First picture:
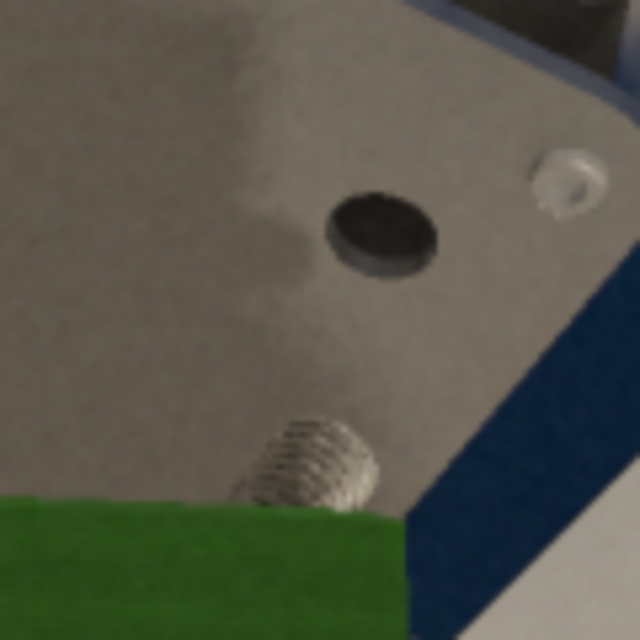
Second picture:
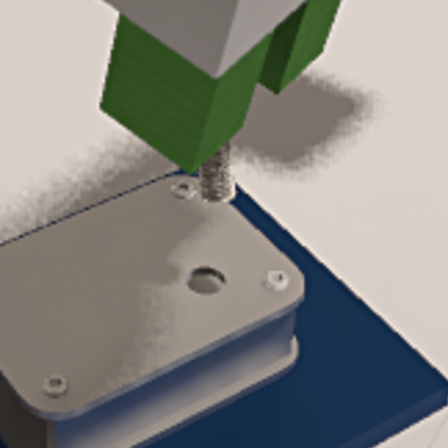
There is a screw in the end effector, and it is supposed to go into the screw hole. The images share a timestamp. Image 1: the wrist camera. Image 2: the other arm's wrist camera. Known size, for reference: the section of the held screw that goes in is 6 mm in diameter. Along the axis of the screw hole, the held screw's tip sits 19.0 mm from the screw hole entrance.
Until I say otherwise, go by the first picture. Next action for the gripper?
Swing the screw's tail end 15.7° to the right and 3.8° away from the viewer, pivoting on its tip. Move the screw 0.1 cm to the left and 0.1 cm away from the viewer. Then push it straight in.
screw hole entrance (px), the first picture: x=381, y=237
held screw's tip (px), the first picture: x=329, y=457
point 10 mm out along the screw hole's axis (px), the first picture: x=346, y=353
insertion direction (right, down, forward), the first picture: [0.29, -0.75, 0.59]
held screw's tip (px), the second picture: x=218, y=196
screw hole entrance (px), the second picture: x=205, y=280
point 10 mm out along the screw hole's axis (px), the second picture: x=208, y=238
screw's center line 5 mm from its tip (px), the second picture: x=215, y=169
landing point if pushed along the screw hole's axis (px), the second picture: x=213, y=278
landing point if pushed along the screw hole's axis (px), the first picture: x=397, y=224
